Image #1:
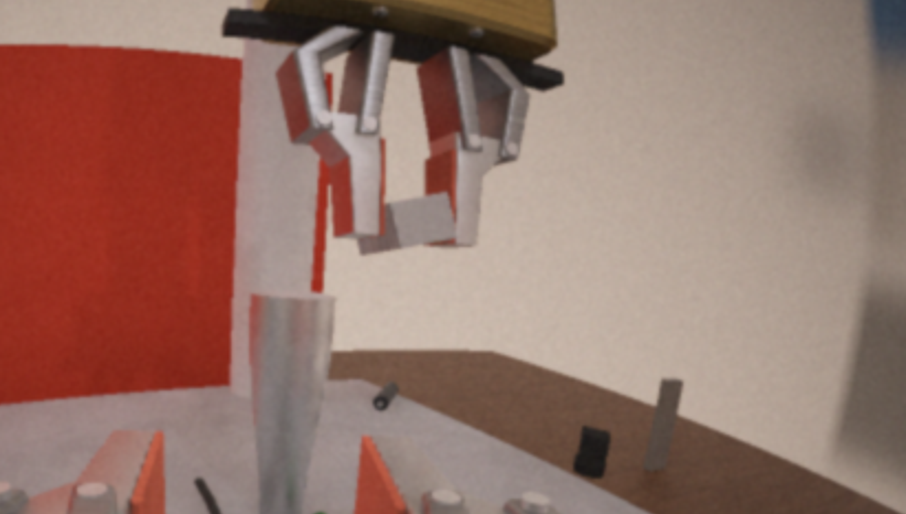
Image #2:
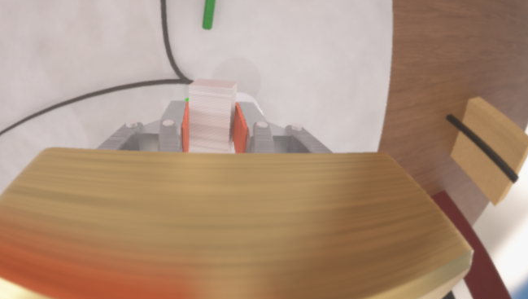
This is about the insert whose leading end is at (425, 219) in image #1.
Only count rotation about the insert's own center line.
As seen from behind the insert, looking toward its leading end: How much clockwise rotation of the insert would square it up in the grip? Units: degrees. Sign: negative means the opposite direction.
-16.1
